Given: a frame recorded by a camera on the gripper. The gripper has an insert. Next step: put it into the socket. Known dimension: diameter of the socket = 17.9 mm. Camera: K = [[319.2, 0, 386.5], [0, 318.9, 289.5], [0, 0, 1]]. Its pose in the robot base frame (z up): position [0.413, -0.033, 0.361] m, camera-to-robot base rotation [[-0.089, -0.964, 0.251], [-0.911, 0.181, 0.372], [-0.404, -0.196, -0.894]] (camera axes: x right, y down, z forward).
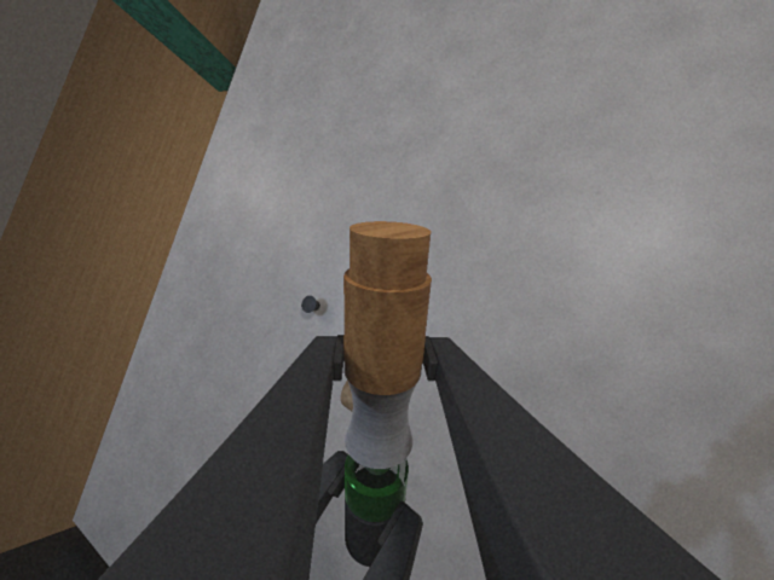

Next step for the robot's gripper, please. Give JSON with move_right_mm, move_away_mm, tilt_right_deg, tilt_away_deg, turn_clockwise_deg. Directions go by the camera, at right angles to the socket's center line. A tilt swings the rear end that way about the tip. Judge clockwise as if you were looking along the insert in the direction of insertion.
{"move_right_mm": -0.3, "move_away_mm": 0.1, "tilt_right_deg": 0, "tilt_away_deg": 0, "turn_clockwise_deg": 0}

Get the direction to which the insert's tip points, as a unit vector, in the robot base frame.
[-0.79, 0.35, -0.50]

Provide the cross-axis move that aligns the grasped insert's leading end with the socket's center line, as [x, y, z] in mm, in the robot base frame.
[0.1, 0.3, 0.1]

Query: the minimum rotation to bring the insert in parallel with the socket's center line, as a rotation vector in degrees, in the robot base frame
[0, 0, 0]
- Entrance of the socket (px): (376, 465)
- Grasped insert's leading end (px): (377, 463)
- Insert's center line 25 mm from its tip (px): (380, 412)
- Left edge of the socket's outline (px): (353, 463)
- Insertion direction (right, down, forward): [-0.05, 0.92, 0.39]
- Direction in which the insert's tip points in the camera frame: [-0.05, 0.92, 0.38]
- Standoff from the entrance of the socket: 1.0 mm
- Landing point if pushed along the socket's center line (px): (377, 465)
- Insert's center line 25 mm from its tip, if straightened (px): (380, 413)
